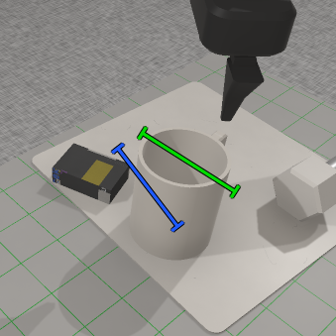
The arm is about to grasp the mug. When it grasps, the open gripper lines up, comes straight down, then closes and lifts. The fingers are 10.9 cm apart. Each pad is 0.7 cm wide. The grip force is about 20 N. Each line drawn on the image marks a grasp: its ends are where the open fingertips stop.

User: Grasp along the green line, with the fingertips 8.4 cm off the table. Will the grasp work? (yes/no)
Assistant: yes
